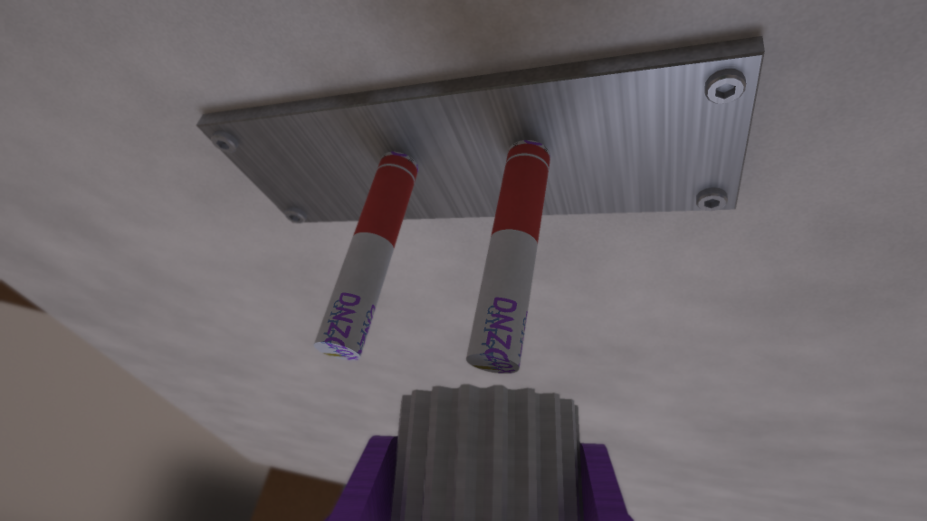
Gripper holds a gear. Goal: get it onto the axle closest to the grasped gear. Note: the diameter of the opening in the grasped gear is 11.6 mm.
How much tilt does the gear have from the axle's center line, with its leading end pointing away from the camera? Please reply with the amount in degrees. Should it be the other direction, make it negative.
-2.9

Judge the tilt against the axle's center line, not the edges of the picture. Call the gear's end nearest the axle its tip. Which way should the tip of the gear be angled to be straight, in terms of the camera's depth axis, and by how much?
Away from the camera, 2.9°

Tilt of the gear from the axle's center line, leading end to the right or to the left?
left

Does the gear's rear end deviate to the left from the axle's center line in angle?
no

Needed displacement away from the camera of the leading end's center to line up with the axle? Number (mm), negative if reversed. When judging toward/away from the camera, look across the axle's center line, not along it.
2.1
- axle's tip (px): (492, 364)
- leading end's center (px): (488, 405)
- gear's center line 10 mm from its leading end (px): (487, 468)
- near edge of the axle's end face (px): (493, 355)
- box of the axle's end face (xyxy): [466, 353, 519, 373]
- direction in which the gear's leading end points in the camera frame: [0.05, -0.89, 0.45]
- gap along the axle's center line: 7.9 mm
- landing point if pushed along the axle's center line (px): (496, 360)
